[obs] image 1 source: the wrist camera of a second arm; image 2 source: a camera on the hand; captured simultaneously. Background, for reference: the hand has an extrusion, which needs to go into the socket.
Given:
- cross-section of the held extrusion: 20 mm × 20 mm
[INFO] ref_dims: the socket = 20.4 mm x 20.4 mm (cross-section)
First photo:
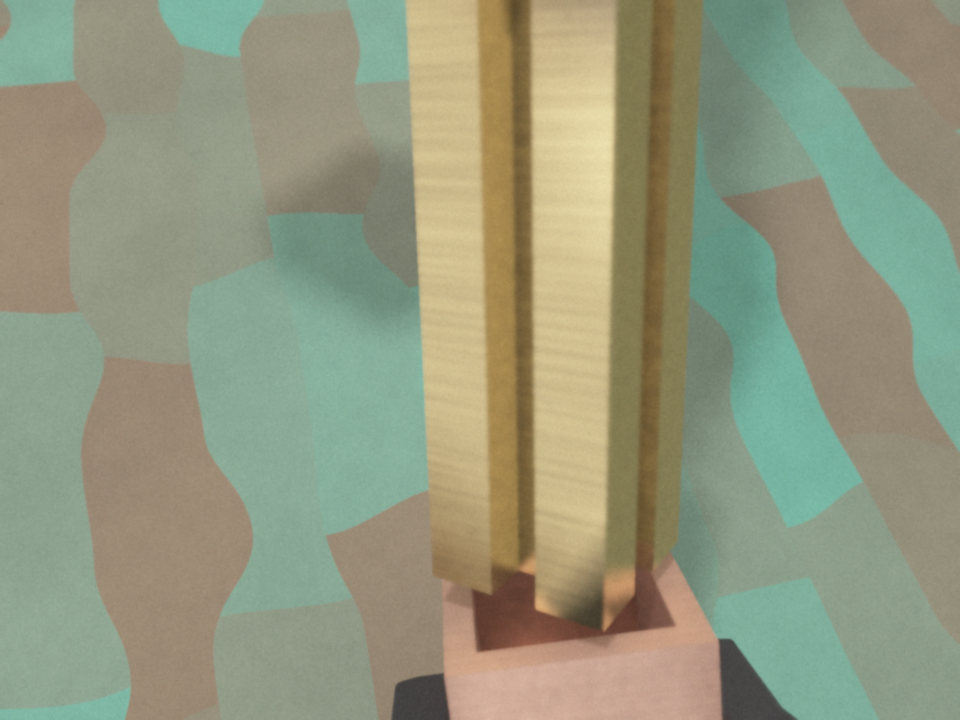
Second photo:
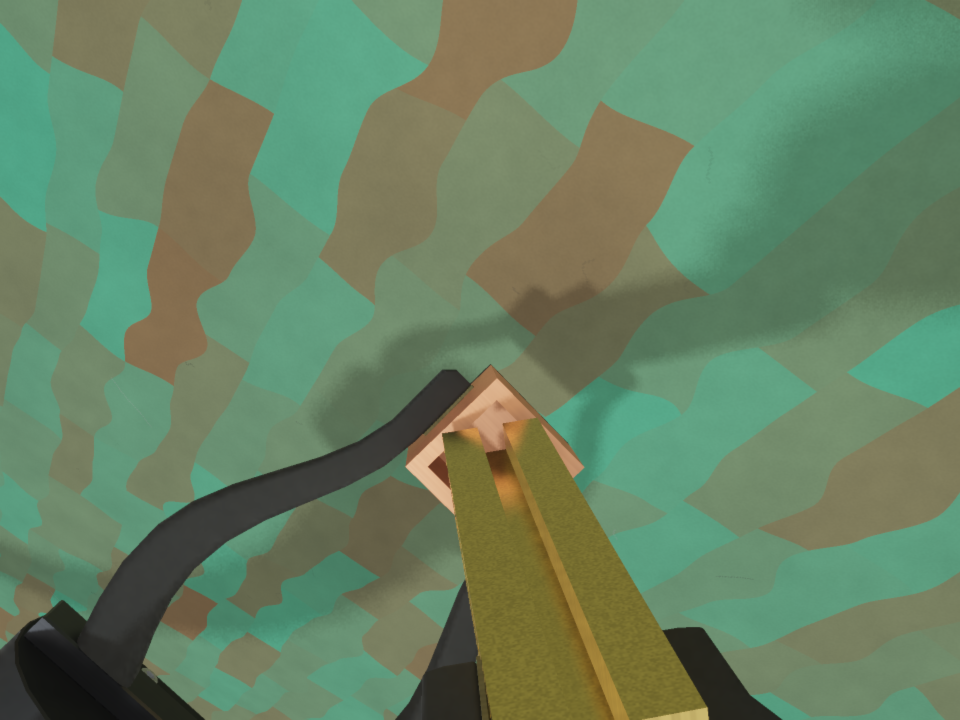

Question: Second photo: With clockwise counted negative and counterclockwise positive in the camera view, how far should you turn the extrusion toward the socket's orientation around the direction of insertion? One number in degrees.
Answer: +35.6°
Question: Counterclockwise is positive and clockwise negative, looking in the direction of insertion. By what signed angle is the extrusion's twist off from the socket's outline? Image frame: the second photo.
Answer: -35.6°
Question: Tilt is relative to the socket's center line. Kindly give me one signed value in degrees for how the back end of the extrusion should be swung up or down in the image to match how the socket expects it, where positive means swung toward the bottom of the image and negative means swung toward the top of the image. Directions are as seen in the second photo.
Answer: -4.4°
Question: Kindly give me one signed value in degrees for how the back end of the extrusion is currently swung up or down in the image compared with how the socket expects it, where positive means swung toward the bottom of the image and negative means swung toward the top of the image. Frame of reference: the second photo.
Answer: +4.4°
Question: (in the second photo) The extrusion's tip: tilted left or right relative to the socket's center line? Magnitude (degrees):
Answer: 2.6° left
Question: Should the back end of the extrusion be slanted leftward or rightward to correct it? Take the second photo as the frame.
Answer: It should be slanted leftward.
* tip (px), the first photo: (558, 558)
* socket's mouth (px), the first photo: (562, 586)
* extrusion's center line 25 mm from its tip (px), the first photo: (559, 341)
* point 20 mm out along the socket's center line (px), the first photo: (545, 419)
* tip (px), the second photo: (496, 471)
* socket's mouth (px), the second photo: (495, 467)
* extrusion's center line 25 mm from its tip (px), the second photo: (511, 516)
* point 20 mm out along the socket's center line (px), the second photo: (502, 493)
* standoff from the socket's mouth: 3.6 mm
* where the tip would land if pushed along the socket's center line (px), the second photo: (495, 466)
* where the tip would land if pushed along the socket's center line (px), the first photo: (561, 586)
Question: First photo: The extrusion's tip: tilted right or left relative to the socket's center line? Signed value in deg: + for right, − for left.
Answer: -5.0
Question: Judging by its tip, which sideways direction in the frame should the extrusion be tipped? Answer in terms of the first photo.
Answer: Right
